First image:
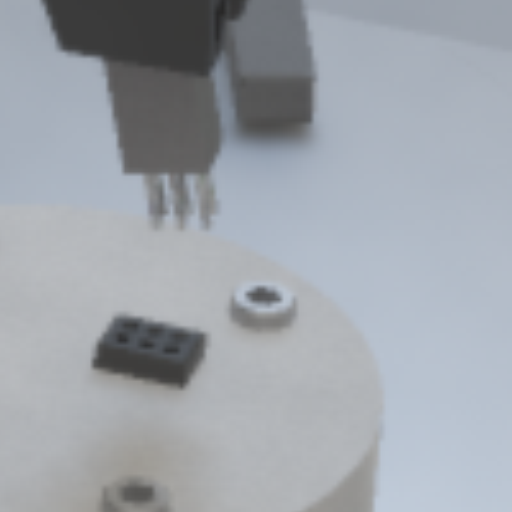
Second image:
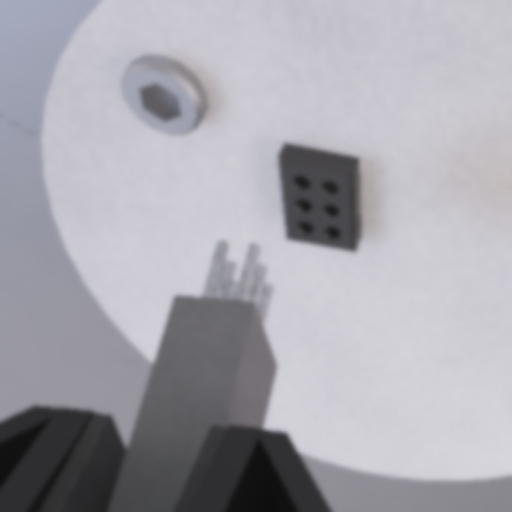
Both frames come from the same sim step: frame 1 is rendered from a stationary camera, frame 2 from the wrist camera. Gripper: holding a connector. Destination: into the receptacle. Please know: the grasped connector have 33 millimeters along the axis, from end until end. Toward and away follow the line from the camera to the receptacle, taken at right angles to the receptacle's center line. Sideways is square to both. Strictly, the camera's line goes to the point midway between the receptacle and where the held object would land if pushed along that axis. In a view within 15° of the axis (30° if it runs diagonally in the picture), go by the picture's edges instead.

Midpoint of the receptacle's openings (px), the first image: [150, 337]
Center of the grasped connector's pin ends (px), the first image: [185, 220]
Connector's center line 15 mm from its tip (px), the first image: [161, 88]
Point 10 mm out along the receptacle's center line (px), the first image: [156, 251]
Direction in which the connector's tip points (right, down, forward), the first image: [0.22, 0.86, 0.46]
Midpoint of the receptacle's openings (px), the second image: [317, 209]
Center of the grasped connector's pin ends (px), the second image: [246, 265]
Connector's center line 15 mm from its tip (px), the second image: [208, 410]
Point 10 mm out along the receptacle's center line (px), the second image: [291, 272]
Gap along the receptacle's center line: 12 mm
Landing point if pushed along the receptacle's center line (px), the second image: [283, 186]
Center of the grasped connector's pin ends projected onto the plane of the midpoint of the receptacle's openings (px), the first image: [177, 326]
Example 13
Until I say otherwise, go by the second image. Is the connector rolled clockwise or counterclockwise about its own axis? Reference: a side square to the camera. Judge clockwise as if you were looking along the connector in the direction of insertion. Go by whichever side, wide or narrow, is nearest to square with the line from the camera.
Counterclockwise
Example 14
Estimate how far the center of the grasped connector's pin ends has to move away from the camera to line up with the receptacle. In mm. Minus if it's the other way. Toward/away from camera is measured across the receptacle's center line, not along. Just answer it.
1
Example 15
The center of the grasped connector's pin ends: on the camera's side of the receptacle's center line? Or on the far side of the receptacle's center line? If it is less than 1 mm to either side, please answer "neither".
neither
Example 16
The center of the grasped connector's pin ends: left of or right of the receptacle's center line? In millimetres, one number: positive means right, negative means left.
-3
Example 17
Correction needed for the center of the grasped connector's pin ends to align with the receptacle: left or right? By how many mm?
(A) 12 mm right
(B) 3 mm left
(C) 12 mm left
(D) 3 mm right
D
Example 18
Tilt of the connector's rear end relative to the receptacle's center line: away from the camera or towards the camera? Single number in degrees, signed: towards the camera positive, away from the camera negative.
-10
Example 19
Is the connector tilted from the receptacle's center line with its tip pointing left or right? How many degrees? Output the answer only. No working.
Left, 7°
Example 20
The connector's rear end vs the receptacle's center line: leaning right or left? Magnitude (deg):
Right, 7°
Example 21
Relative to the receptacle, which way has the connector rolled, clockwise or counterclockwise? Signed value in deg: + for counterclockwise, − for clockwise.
4
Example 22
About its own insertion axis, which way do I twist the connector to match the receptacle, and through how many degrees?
Clockwise, through 4 degrees.
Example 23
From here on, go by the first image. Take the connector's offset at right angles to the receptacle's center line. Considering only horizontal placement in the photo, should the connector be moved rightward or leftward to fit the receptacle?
It should be moved leftward.
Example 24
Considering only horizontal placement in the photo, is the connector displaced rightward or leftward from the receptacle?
It's displaced rightward.
